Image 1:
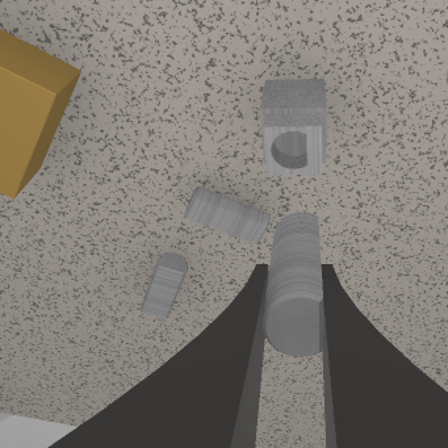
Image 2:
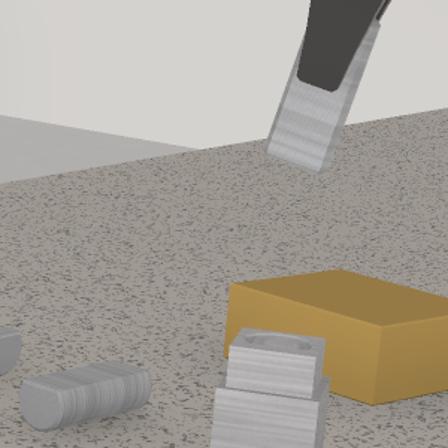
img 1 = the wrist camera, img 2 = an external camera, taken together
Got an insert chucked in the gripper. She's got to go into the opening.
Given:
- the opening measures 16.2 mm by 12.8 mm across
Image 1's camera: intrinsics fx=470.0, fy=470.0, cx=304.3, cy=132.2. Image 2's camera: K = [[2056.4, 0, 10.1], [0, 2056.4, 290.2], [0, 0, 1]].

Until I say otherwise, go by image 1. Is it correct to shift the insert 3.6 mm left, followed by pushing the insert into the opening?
Not yet. Swing the insert's rear end 14° away from the camera, pivoting on its tip. Then make that move, and push it straight in.
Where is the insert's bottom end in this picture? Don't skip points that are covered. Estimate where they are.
[301, 236]
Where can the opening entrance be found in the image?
[293, 151]
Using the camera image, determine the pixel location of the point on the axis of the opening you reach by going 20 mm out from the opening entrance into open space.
[291, 184]
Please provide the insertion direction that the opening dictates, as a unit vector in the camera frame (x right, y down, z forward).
[0.01, -0.50, 0.86]
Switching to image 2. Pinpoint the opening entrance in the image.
[278, 341]
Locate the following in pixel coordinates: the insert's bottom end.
[294, 163]
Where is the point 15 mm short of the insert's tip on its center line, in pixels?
[315, 103]
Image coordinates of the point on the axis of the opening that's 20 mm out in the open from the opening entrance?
[286, 261]
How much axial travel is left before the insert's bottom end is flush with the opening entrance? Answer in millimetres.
44.6 mm
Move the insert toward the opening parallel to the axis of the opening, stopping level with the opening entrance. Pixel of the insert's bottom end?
[275, 345]
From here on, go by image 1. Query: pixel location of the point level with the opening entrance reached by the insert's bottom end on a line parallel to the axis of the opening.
[303, 151]
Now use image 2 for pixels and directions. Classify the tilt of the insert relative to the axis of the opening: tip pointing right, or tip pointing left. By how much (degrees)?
Left, 14°
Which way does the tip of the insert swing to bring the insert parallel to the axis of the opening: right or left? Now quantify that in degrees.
Right, 14°
